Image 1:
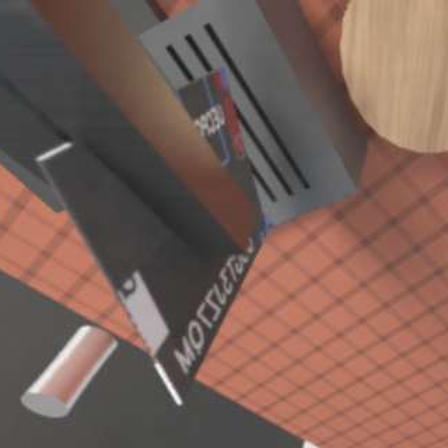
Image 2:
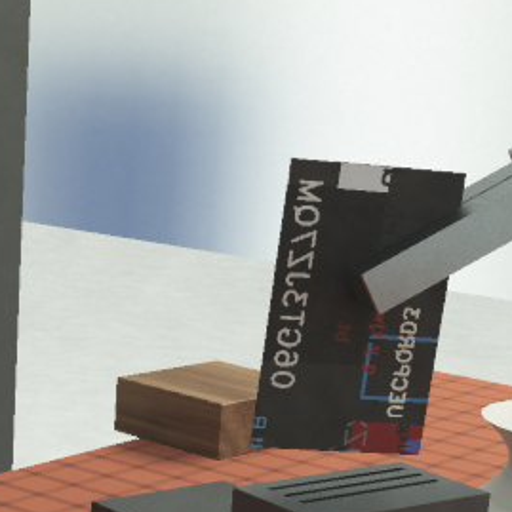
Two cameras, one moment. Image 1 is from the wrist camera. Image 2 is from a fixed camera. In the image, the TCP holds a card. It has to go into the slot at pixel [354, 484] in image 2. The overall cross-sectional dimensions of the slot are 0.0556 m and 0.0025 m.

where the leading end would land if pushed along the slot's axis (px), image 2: x=332, y=486
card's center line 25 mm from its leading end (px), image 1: x=224, y=186
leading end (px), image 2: x=335, y=451

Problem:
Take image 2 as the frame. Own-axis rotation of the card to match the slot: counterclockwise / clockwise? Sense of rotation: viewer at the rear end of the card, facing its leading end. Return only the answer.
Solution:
counterclockwise

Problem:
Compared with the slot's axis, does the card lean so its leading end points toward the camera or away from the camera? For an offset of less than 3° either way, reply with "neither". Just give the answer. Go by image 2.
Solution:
neither
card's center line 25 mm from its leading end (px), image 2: x=347, y=370

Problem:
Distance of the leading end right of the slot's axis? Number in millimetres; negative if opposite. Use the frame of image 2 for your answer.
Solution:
-7

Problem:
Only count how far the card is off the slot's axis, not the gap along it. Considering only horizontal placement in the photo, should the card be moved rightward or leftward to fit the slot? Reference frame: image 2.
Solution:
It should be moved rightward.
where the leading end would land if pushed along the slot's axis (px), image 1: x=256, y=147
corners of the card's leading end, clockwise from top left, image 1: x=222, y=72, x=225, y=72, x=267, y=229, x=265, y=229
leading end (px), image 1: x=247, y=159
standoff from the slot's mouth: 11 mm

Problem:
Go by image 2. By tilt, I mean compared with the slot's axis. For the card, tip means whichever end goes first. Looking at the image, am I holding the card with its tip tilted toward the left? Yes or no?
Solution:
Yes

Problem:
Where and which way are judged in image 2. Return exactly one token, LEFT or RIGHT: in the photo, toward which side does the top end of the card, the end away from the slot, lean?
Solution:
RIGHT
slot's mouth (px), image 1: x=245, y=125

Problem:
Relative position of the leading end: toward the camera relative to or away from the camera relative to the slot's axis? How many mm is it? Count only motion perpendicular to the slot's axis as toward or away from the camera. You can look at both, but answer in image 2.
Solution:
4 mm toward

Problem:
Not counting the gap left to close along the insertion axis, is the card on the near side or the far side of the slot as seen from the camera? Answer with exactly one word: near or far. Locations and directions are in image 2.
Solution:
near
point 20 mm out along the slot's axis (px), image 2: x=360, y=420

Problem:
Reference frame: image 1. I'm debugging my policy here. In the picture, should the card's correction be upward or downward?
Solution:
Upward

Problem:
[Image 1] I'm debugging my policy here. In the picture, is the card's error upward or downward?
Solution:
Downward
